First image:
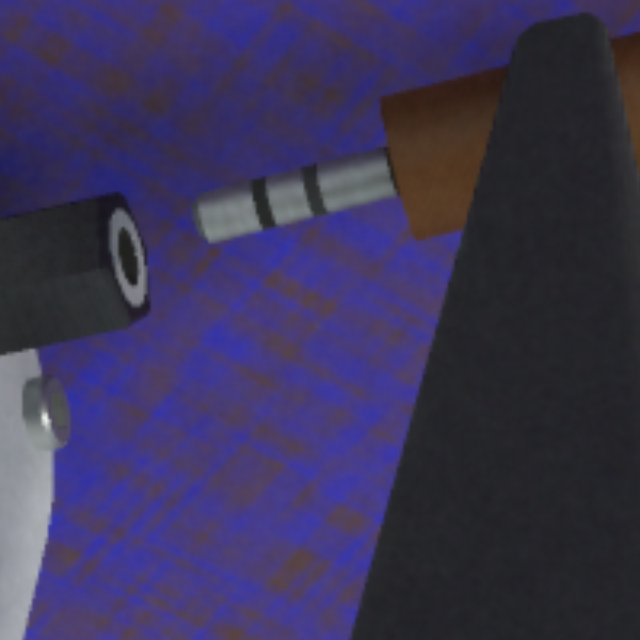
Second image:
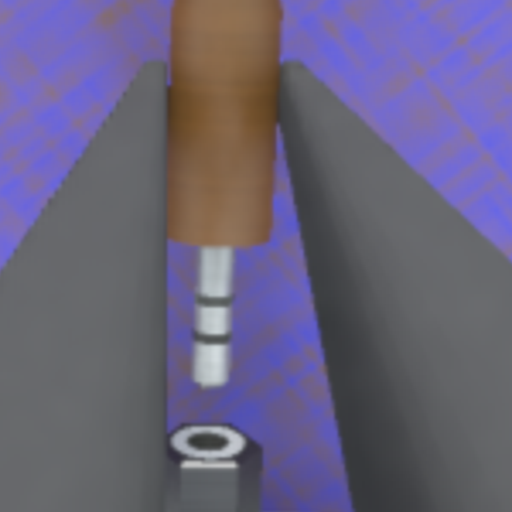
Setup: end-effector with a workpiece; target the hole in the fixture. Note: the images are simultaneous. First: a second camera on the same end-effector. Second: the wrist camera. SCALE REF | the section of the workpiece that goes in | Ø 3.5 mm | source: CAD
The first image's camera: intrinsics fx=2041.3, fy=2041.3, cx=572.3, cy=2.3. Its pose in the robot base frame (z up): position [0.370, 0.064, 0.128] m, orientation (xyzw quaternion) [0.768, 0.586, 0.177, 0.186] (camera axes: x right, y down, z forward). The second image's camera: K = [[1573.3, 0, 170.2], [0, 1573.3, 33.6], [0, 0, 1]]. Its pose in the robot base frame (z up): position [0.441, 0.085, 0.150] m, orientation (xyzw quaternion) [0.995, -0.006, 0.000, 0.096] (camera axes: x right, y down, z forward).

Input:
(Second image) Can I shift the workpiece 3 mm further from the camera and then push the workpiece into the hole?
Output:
Not yet. That move goes the wrong way. Swing the workpiece's tail end 6° nearer to the camera, pivoting on its tip. Move the workpiece 3 mm nearer to the camera. Then push it straight in.
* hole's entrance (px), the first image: [127, 257]
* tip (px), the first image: [197, 220]
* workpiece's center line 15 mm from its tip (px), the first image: [413, 165]
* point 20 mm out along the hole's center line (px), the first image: [418, 192]
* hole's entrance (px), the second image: [208, 442]
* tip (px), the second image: [210, 383]
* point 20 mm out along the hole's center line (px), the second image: [212, 232]
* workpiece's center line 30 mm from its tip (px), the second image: [224, 62]
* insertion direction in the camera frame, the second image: [-0.01, 0.98, 0.19]
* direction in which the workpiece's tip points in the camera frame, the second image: [-0.04, 0.99, 0.09]
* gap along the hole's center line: 4 mm
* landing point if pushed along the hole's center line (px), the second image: [209, 428]
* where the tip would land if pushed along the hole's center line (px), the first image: [134, 234]
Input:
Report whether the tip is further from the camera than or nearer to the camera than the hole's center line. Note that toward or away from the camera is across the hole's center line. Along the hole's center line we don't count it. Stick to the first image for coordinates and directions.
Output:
further
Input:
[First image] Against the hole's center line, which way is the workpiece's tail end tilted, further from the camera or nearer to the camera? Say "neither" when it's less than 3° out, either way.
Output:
further
